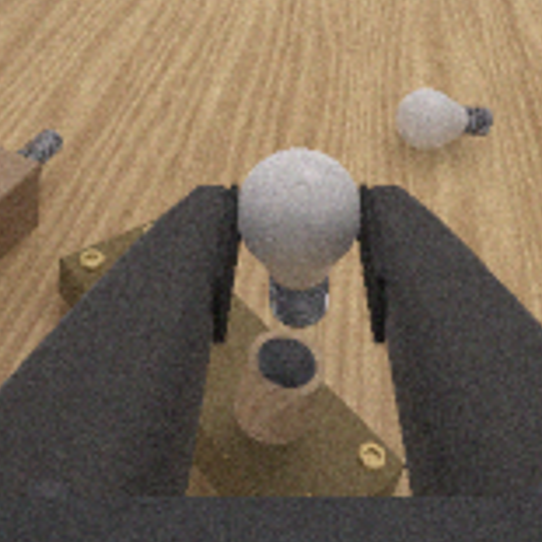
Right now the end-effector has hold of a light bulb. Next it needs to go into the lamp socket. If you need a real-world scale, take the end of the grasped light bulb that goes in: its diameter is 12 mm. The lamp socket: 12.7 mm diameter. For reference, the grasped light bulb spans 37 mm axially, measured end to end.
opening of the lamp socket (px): [286, 361]
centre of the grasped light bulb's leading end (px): [299, 306]
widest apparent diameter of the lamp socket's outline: 62 px
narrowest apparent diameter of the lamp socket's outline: 49 px
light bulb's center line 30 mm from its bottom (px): [299, 195]
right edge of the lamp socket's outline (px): [316, 371]
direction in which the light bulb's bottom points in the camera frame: [0.00, 0.83, 0.56]
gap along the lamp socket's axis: 12.4 mm
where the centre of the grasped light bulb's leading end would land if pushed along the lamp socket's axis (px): [286, 347]
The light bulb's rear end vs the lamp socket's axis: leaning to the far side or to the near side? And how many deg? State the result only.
near side, 6.3°
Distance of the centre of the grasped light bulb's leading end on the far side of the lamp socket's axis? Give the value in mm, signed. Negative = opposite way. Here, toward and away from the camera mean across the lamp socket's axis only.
+3.6
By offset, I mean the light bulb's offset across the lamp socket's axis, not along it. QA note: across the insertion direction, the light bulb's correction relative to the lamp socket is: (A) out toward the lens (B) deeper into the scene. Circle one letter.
A
